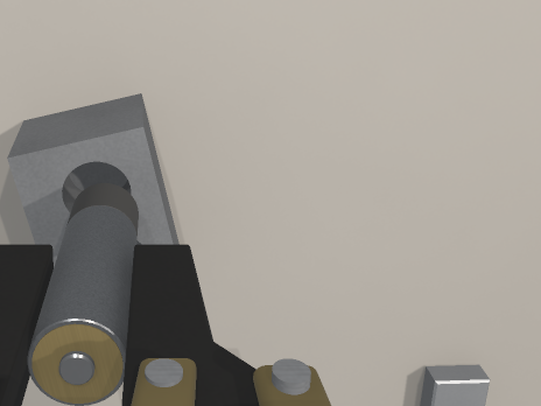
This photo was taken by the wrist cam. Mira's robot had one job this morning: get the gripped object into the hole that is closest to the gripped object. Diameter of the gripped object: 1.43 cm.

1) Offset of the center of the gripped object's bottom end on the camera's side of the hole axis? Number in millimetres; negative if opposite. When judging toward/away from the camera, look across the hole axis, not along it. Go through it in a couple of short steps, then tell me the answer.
Tip at [105, 213], hole at [96, 193]
Gap along the axis ≈ 8.7 mm
Pushed straight in, it lands at [106, 195]
Its miss has a component of 0.9 px farther from the camera
Scale that way ≈ 4.0 px/mm
Offset = 0.9 / 4.0 = 0.2 mm
Answer: -0.2

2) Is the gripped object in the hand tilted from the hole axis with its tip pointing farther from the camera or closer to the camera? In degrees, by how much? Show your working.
If it were straight, the gripped object would be seen about 28° from end-on
It's seen about 25° from end-on
Its rear end leans 28 - 25 = 3° closer to the camera, so its tip points farther from the camera
Answer: 3 degrees farther

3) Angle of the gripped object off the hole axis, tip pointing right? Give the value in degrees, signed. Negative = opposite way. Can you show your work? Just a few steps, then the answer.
Tip at [105, 213]
50 mm back along its center line: [77, 364]
If it were straight, that would be at [93, 381]
The difference has a component of 17.2 px left
At about 7.08 px/mm, that's 17.2 / 7.08 = 2.4 mm
Its rear end leans asin(2.4 / 50) = 3° that way, so its tip points right
Answer: 3

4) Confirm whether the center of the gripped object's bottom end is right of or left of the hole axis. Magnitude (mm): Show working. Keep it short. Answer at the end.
Tip at [105, 213], hole at [96, 193]
Gap along the axis ≈ 8.7 mm
Pushed straight in, it lands at [106, 195]
Its miss has a component of 10.2 px right
Scale that way ≈ 4.43 px/mm
Offset = 10.2 / 4.43 = 2.3 mm
Answer: 2.3 mm right

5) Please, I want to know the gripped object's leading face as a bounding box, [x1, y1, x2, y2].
[72, 182, 138, 243]

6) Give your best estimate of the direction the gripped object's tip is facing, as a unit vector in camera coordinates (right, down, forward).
[0.00, -0.25, 0.97]

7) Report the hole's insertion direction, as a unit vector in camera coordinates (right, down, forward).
[-0.04, -0.31, 0.95]

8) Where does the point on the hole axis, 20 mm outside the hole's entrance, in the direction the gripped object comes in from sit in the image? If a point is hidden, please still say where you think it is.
[91, 239]
